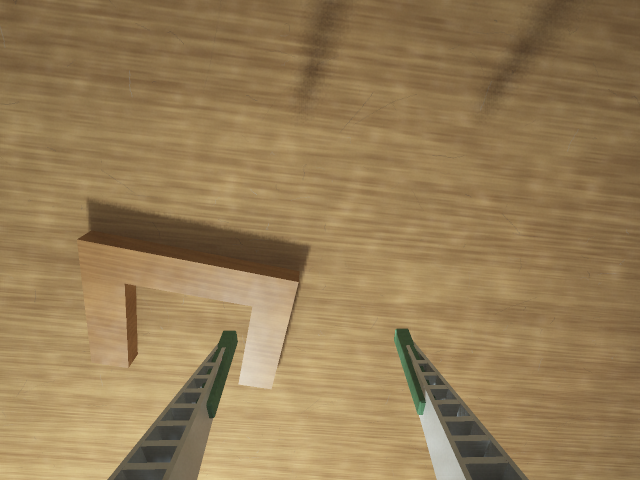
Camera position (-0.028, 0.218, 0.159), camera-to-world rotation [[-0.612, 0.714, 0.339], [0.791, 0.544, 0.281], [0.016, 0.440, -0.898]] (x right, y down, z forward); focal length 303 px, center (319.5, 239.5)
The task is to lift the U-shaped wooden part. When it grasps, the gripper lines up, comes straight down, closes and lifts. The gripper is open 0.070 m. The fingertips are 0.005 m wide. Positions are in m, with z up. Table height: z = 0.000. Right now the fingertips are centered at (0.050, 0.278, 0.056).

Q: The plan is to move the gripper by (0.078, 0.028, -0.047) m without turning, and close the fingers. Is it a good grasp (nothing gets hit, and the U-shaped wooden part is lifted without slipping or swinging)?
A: Yes

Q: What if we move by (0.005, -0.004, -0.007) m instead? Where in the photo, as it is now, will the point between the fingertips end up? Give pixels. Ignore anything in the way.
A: (302, 327)

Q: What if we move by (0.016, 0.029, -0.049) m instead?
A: (337, 315)

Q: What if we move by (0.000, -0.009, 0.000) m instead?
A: (299, 325)
